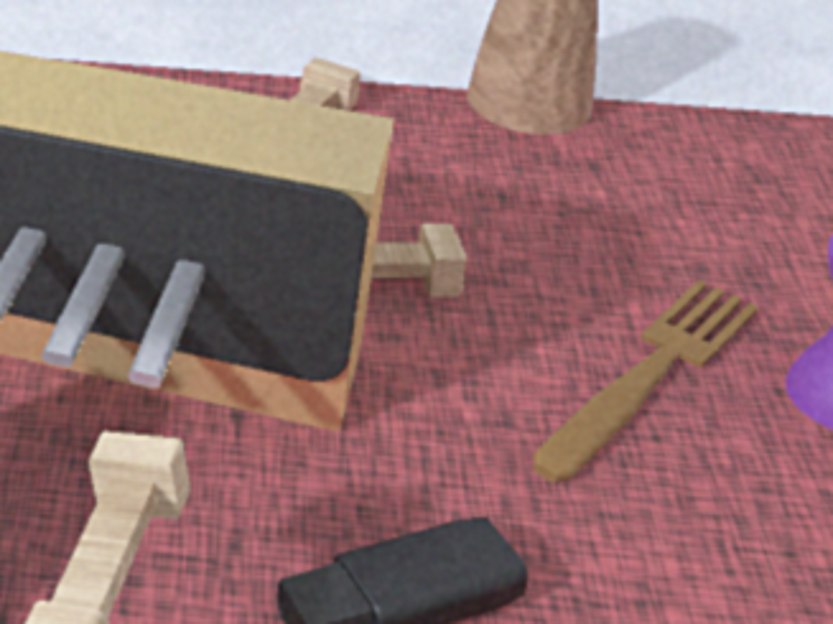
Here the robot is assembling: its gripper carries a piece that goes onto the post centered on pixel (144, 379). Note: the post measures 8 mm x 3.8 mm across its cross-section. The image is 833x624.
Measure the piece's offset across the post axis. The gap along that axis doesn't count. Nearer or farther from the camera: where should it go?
farther
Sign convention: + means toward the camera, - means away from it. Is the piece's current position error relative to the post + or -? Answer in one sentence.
The error is +.
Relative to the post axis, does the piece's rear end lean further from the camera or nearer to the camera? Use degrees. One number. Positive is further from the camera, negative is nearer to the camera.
0
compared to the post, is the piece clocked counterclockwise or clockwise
counterclockwise
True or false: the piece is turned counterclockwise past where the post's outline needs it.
True
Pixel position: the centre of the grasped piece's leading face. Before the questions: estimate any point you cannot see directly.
(146, 461)
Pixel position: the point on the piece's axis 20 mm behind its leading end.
(119, 521)
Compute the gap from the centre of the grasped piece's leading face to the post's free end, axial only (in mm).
27.5
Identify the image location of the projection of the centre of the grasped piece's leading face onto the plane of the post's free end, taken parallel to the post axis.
(176, 384)
